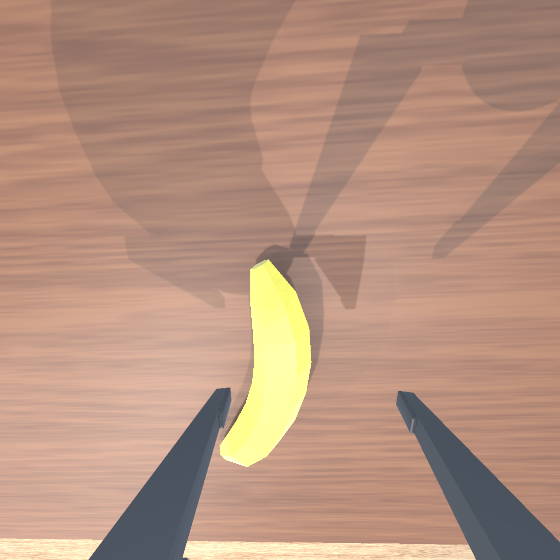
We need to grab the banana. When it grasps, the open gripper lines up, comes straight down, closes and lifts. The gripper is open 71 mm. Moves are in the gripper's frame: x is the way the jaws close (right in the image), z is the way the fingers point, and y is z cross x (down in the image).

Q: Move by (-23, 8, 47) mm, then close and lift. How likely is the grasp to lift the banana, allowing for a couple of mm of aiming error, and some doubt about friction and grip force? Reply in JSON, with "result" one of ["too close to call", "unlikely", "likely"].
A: {"result": "likely"}
